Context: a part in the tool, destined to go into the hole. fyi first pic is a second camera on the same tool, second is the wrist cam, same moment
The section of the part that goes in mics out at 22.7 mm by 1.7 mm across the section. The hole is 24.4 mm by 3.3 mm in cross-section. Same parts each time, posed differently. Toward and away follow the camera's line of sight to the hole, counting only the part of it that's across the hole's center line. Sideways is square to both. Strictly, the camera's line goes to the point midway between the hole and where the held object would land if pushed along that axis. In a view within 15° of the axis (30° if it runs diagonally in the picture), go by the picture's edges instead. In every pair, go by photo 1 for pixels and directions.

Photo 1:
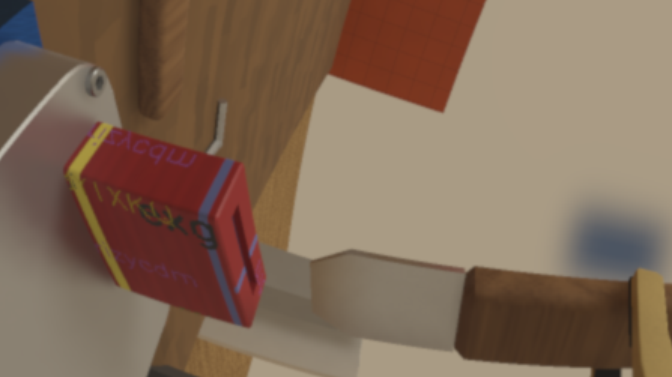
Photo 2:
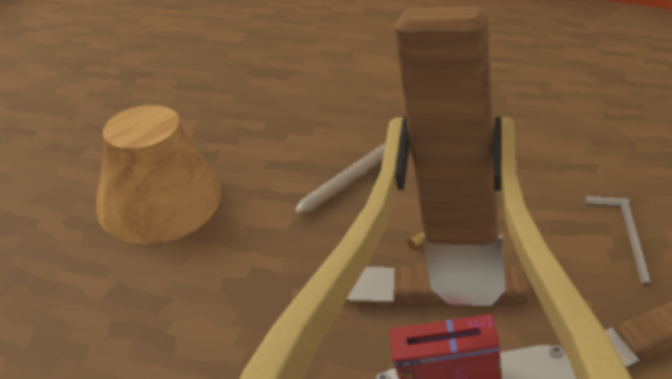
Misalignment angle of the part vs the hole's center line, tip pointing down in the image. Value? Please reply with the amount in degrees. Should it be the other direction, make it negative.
0
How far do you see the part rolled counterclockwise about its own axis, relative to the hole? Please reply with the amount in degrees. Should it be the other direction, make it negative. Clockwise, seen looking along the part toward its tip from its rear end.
-14
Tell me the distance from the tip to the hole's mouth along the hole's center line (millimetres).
11.9 mm

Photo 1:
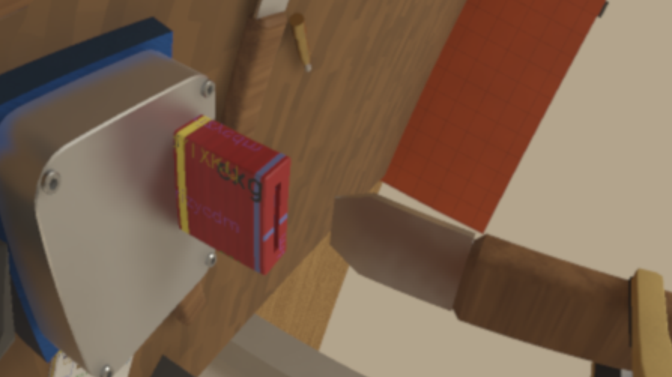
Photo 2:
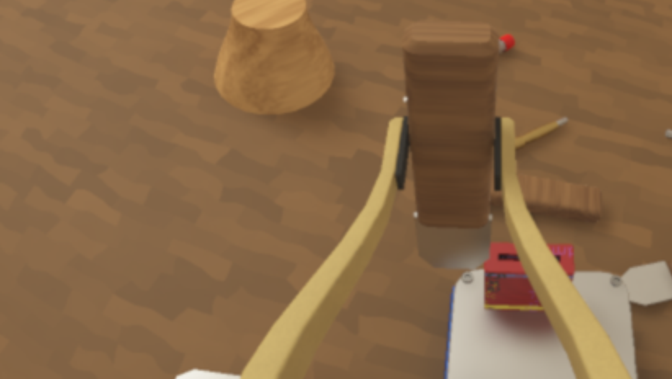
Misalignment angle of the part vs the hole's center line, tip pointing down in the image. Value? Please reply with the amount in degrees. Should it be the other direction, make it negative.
-1
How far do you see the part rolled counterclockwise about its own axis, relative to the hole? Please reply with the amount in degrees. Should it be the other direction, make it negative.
2
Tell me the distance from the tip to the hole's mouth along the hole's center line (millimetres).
26.0 mm
